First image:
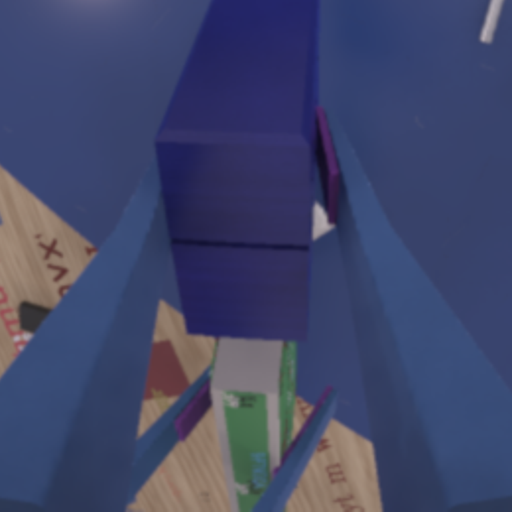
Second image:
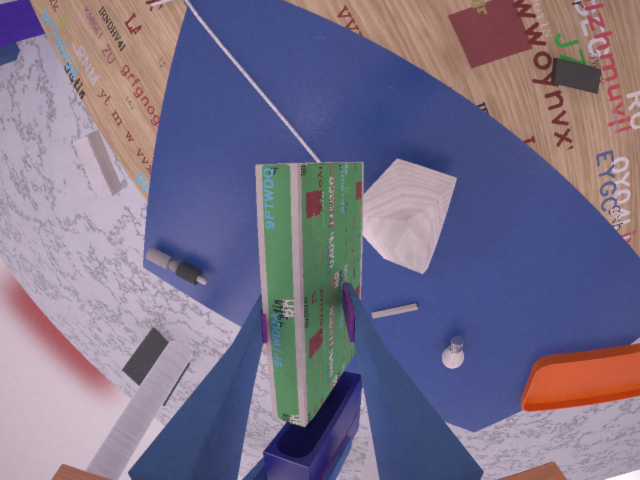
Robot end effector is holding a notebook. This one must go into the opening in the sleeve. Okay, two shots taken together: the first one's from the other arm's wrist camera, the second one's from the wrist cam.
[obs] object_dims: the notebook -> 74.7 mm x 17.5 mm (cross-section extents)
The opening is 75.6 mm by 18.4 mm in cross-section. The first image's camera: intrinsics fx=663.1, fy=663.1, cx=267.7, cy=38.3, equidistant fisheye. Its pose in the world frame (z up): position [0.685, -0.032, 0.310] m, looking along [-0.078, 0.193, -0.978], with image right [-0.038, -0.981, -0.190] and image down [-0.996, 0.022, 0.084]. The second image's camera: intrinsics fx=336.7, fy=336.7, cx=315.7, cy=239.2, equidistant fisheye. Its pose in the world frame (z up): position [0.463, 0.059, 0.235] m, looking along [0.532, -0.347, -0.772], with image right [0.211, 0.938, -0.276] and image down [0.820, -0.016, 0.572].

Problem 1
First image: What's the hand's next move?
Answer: Shift the notebook 2.3 mm right and 1.0 mm away from the camera. Then slide it straight in.
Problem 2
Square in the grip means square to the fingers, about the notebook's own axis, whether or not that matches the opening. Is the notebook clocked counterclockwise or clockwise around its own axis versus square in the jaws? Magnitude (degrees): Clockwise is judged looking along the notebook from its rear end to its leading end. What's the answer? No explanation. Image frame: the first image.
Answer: 24.7 degrees clockwise
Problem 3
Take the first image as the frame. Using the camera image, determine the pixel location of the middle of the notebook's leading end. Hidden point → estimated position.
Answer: [259, 279]
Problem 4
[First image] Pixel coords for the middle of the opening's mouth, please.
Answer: [264, 209]
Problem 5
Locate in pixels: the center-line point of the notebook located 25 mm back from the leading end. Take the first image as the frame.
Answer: [261, 335]
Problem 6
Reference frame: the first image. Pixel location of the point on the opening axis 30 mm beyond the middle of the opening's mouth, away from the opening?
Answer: [268, 289]
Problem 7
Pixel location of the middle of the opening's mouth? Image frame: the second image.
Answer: [319, 409]
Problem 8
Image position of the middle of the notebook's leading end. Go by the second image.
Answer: [321, 377]
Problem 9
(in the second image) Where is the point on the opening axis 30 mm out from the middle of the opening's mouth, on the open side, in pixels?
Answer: [318, 366]
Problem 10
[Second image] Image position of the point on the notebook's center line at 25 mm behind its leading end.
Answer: [321, 335]
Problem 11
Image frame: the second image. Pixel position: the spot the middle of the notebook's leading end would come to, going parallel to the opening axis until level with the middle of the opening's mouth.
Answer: [322, 411]
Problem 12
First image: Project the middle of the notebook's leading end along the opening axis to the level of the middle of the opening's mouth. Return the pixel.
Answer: [255, 212]
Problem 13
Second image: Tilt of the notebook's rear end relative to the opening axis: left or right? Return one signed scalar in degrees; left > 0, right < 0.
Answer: -0.4
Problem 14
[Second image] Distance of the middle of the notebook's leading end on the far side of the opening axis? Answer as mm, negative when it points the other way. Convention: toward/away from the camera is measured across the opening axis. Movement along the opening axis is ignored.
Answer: -2.1
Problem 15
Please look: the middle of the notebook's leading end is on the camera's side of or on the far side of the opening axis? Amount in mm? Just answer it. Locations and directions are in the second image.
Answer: 2.1 mm to the camera's side
